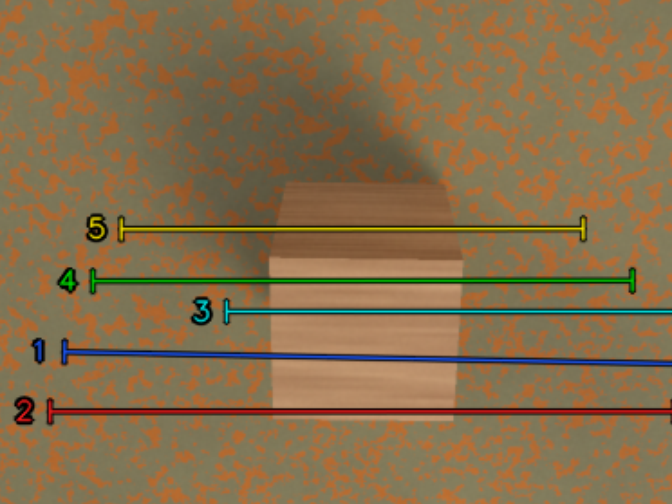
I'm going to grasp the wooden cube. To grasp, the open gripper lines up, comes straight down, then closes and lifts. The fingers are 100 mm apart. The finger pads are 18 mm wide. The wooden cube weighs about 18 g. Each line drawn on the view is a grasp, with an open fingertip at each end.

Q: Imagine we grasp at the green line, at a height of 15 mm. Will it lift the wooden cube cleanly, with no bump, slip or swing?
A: Yes
